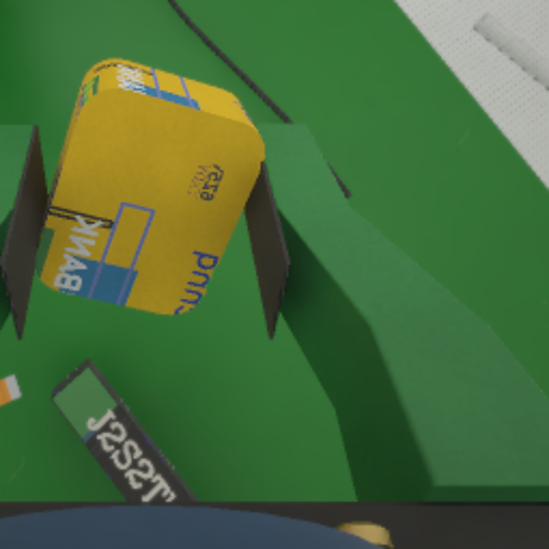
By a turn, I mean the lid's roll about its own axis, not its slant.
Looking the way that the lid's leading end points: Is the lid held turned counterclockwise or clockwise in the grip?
Clockwise
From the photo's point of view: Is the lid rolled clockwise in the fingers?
Yes
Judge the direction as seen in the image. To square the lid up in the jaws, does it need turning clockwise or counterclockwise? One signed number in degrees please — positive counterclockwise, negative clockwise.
18.4
